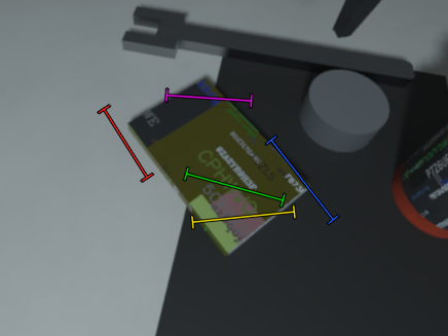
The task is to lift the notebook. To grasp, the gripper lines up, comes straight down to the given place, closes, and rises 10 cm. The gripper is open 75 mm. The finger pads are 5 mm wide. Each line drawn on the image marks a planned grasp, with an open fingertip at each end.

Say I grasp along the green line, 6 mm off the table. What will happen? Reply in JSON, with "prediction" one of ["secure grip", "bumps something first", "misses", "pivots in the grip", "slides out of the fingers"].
{"prediction": "bumps something first"}
